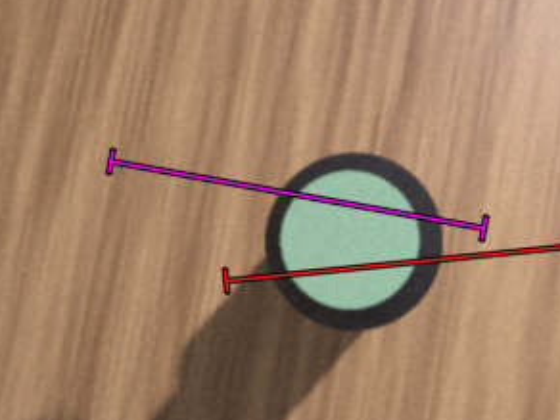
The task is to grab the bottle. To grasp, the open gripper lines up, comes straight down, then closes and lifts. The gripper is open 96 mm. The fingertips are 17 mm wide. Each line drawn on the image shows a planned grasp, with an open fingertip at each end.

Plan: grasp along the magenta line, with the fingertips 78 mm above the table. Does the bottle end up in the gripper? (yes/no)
yes
